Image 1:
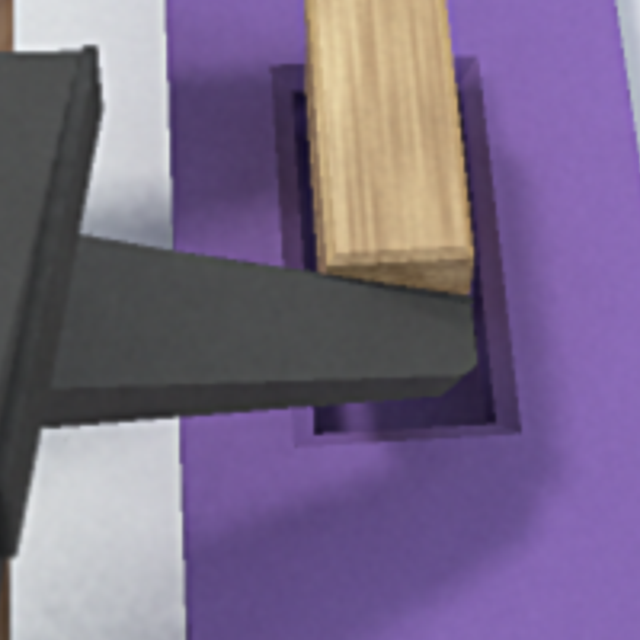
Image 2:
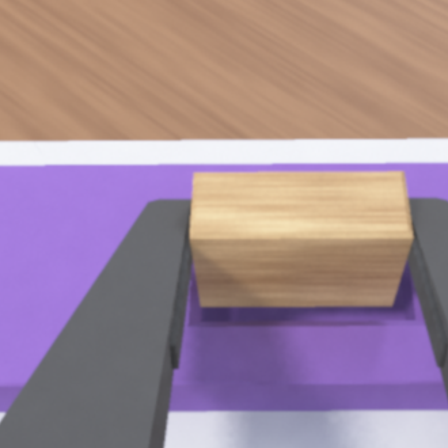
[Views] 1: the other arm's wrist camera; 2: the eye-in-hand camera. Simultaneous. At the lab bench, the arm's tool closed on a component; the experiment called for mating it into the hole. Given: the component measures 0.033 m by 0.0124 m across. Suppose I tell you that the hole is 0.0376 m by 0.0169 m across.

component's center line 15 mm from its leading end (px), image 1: (383, 140)
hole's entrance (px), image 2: (307, 273)
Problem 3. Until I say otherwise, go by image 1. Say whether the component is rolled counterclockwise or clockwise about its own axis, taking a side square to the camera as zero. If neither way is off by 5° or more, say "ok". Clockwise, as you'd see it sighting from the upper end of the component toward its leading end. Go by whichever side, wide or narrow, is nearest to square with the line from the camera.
counterclockwise
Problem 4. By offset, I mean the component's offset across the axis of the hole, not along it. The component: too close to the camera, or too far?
Too far
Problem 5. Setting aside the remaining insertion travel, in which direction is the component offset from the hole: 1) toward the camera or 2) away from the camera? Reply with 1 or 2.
2
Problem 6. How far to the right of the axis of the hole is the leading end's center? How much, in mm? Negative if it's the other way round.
-1.2
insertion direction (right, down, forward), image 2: [0.00, 0.52, 0.85]
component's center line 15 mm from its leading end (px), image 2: (298, 231)
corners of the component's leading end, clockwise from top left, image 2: (207, 252), (381, 251), (386, 304), (205, 305)
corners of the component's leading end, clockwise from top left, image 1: (313, 86), (421, 81), (449, 365), (333, 372)
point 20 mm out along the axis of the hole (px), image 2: (313, 209)
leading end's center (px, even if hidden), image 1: (379, 221)
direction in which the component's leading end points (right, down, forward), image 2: [0.00, 0.52, 0.85]
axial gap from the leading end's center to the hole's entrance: 0.2 mm
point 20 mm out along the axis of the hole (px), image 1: (397, 132)
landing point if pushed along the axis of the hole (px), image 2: (295, 278)
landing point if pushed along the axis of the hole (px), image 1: (379, 222)
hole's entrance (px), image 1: (390, 241)
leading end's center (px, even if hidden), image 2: (295, 277)
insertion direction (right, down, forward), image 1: [-0.03, 0.49, 0.87]
